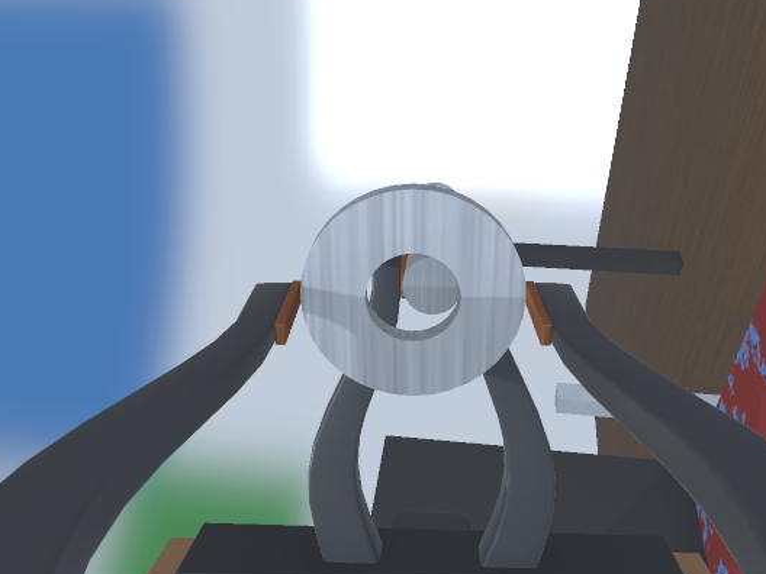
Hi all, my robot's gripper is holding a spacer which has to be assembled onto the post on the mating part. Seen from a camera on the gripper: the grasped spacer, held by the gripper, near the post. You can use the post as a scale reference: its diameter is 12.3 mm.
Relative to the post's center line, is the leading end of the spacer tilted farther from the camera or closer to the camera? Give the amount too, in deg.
Closer, 7.9°
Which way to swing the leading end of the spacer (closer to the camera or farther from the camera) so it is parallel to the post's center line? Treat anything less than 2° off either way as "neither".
Farther
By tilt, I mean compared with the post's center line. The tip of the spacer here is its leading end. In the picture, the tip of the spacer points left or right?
left
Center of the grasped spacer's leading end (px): (413, 289)
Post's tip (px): (432, 286)
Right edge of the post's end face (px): (461, 288)
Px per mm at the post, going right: 4.8
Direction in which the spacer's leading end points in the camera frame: [0.01, -0.34, 0.94]
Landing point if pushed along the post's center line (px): (413, 284)
